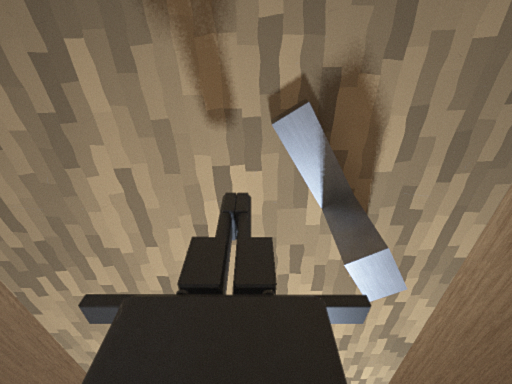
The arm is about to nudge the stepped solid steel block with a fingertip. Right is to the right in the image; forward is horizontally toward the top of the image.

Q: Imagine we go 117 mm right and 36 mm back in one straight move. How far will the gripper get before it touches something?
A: About 58 mm
